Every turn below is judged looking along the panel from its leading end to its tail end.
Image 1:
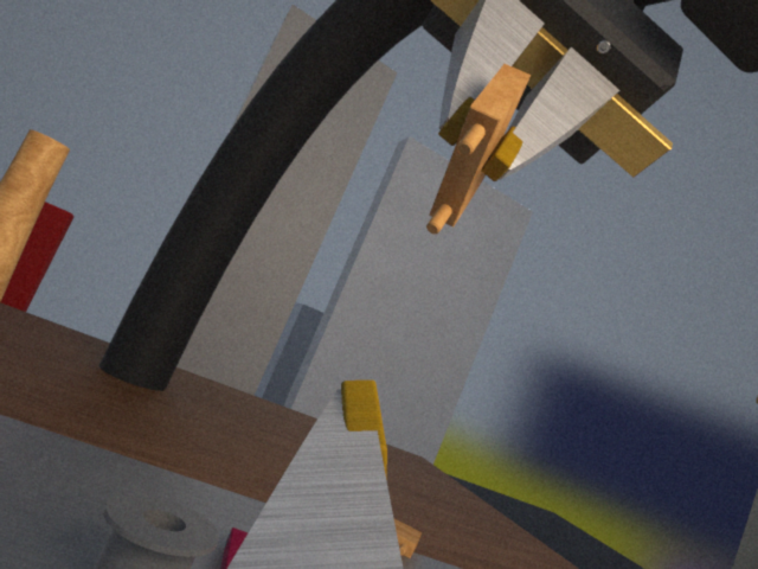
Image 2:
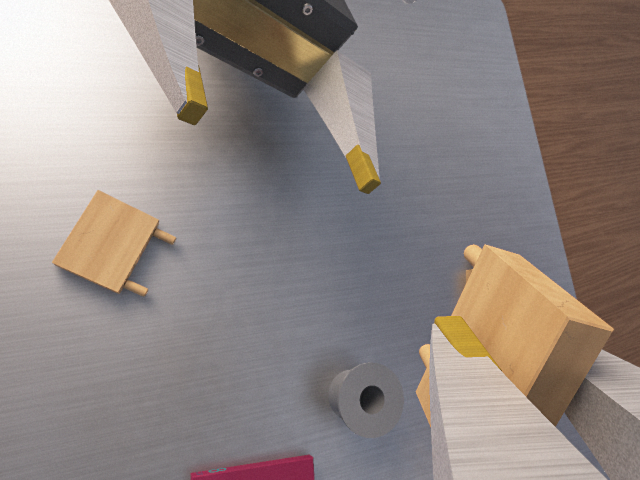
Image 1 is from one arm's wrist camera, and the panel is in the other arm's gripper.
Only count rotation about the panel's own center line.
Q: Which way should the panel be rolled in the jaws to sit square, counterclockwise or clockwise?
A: Clockwise
